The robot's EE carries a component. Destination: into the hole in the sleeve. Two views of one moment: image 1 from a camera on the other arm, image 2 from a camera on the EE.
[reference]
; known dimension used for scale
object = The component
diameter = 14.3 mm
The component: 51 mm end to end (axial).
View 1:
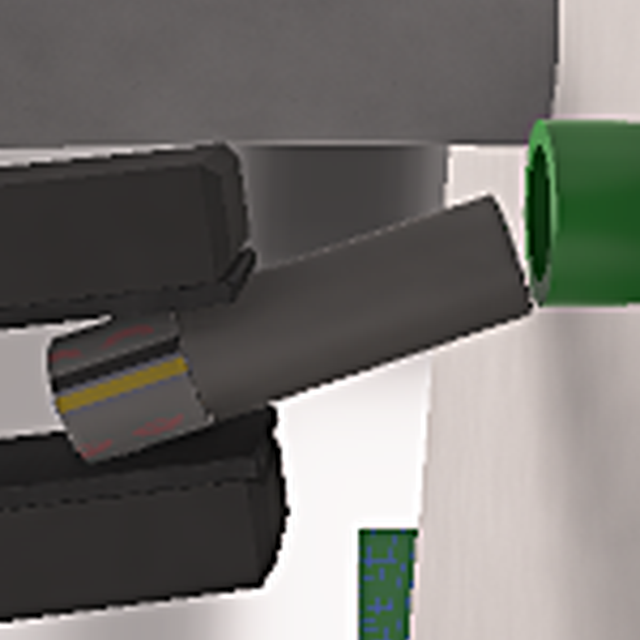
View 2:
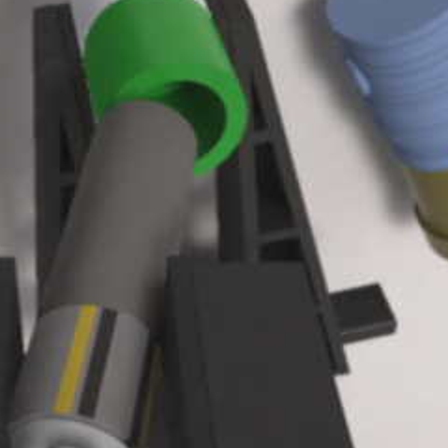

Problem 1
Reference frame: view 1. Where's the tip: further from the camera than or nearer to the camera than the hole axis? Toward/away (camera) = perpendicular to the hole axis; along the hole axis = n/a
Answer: Further
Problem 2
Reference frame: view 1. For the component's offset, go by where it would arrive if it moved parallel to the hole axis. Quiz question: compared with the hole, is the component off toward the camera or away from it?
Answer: Away from it
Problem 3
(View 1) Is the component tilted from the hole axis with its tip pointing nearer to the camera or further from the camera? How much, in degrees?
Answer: Nearer, 4°
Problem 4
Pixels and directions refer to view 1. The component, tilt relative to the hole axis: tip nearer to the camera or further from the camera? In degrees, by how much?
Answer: Nearer, 4°
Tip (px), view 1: (513, 253)
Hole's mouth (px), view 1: (538, 213)
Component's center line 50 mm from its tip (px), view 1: (72, 401)
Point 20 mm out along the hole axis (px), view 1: (357, 213)
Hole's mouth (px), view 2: (174, 126)
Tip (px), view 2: (145, 142)
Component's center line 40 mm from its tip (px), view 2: (89, 375)
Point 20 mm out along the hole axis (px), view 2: (205, 226)
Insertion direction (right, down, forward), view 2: [-0.17, -0.76, 0.62]
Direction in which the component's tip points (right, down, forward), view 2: [0.15, -0.75, 0.64]
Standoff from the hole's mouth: 3 mm
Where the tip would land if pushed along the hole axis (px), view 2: (142, 130)
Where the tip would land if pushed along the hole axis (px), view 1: (537, 253)
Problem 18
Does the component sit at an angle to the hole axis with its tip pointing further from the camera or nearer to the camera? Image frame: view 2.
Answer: Further
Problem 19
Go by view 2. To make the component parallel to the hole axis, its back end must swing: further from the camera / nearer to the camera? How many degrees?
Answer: Further, 6°
